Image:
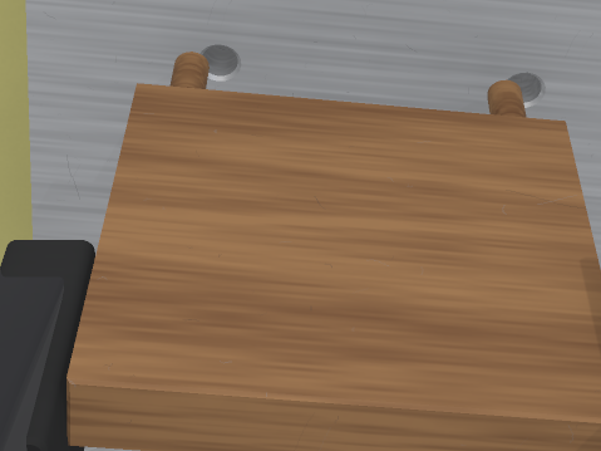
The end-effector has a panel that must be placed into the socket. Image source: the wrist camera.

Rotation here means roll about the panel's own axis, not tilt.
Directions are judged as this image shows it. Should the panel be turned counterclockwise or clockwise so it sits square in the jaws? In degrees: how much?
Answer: Counterclockwise, 6.3°

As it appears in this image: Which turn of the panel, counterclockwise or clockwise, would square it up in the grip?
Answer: Counterclockwise

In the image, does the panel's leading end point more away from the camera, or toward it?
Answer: Away

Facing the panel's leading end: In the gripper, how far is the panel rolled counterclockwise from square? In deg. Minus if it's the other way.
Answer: 6.3
